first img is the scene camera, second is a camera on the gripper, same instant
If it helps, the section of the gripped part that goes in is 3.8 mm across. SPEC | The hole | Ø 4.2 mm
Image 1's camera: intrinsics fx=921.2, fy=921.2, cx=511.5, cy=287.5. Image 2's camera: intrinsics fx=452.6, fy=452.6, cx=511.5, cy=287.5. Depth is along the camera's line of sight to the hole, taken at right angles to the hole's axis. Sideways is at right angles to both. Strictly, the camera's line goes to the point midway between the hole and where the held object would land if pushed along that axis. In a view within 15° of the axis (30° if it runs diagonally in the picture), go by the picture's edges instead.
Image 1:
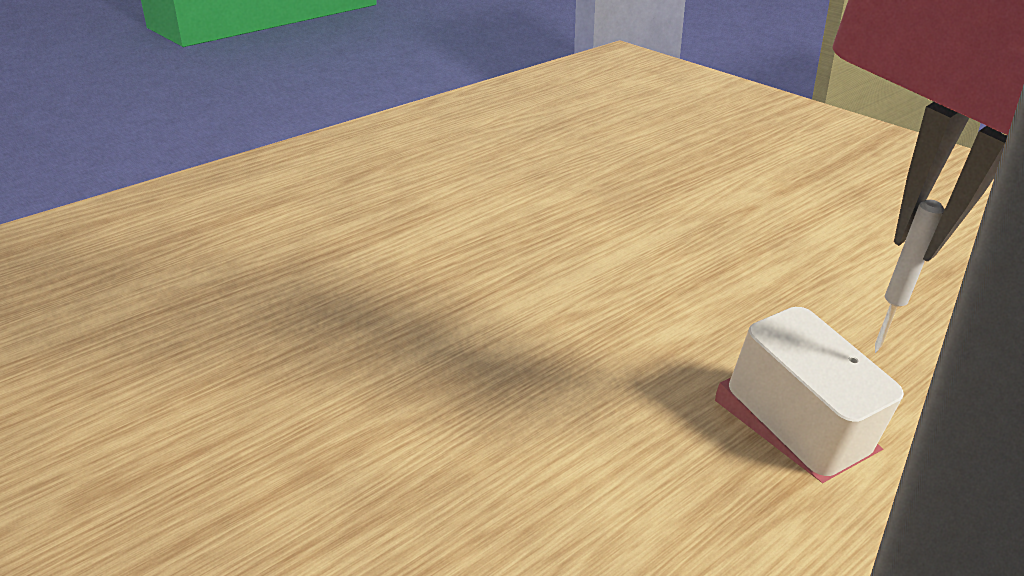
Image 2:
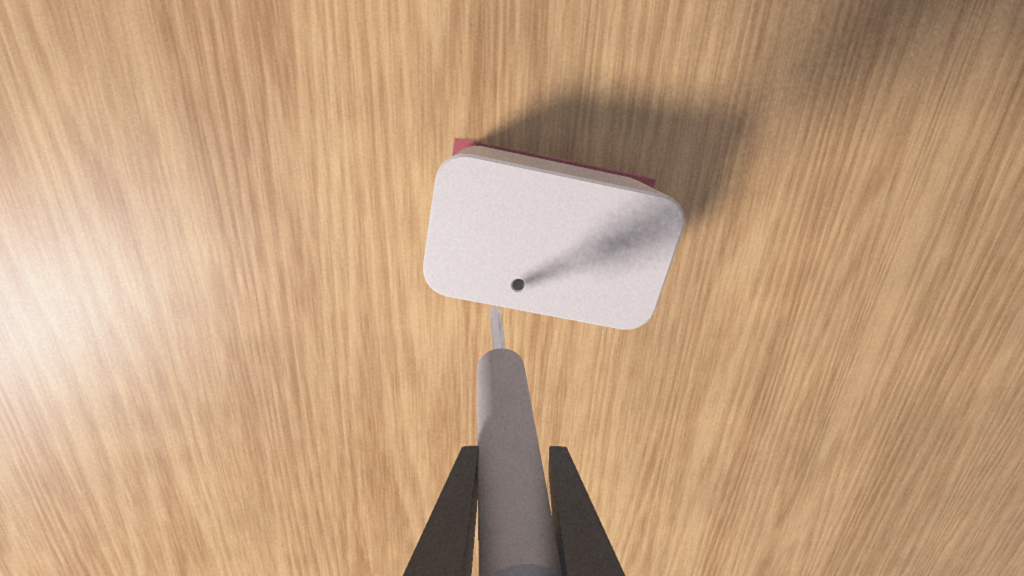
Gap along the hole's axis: 9 mm
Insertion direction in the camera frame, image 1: [-0.09, 0.75, 0.65]

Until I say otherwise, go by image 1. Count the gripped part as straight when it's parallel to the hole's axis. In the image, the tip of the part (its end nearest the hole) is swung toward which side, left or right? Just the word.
right

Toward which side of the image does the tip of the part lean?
Right
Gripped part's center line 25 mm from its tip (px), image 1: (889,315)

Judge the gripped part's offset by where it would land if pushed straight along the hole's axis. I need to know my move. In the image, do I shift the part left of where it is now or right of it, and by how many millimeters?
Left of it, 8 mm
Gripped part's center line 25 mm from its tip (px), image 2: (498,346)
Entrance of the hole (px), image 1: (853,359)
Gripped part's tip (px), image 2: (494,306)
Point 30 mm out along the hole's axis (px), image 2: (519,323)

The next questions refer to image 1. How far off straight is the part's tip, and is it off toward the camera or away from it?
4.0°, toward the camera

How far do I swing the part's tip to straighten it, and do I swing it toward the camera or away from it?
4.0°, away from the camera
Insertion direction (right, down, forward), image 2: [0.01, -0.35, 0.94]
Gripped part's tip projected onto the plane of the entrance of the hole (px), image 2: (495,295)
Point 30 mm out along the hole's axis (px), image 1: (872,319)
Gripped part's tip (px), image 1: (875,352)
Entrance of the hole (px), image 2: (518,285)
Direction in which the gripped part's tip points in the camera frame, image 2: [-0.08, -0.40, 0.92]
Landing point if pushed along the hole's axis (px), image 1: (869,364)

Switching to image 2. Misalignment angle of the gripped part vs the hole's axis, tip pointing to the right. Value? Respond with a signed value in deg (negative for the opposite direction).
-4.8

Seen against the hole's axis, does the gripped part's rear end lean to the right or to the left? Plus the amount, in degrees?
4.8° right

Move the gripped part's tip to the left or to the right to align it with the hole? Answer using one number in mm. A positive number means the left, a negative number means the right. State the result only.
-7

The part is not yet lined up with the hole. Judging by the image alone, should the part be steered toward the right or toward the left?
Toward the right
